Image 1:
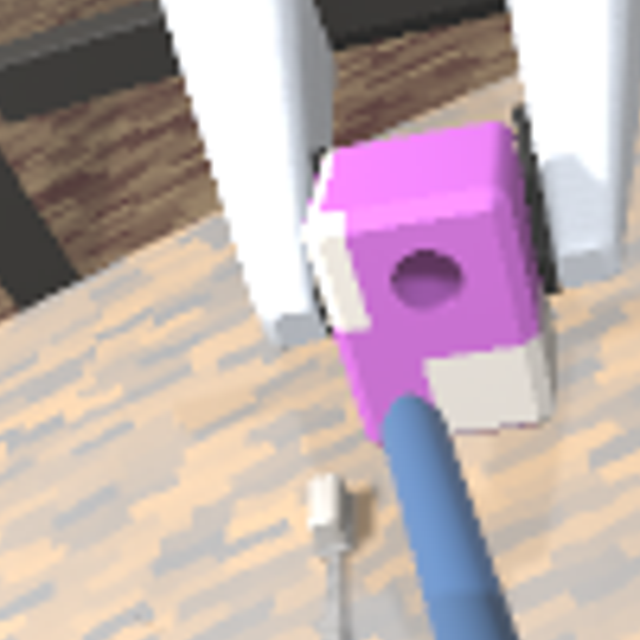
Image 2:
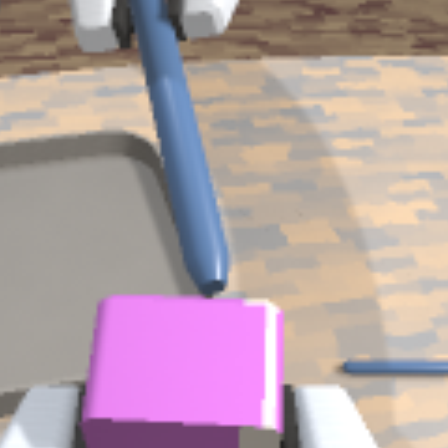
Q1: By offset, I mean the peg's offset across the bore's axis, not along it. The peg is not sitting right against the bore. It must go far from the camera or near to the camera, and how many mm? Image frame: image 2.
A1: Near to the camera, by 8.0 mm.
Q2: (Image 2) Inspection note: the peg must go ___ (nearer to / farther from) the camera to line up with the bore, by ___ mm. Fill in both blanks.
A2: Nearer to, 8.0 mm
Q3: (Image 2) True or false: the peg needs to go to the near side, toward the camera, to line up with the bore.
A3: True
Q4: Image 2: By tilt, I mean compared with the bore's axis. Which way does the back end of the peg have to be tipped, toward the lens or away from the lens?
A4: Away from the lens
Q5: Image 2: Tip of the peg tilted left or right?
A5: Right
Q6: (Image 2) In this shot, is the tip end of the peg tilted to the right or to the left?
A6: It's tilted to the right.
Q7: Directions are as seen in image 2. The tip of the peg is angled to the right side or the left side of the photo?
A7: It is angled to the right side.
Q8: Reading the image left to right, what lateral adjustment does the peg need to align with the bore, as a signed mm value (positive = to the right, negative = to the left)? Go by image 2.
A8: -3.5 mm
